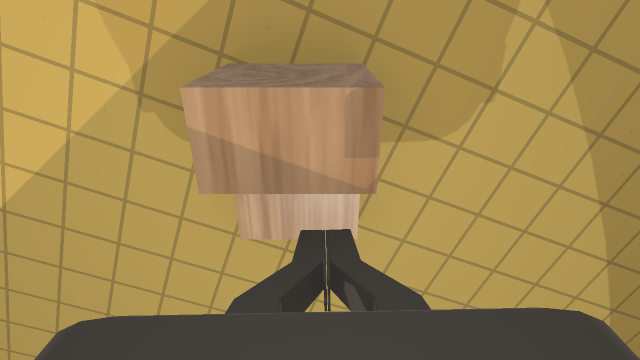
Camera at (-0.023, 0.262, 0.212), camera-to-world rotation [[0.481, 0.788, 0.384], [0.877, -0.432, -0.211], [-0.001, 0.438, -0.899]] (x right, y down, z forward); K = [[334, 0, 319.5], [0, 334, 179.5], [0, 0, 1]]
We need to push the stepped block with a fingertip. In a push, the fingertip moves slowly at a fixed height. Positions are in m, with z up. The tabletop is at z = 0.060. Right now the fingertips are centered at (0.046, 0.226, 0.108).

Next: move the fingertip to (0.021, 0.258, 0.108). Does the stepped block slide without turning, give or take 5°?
No.
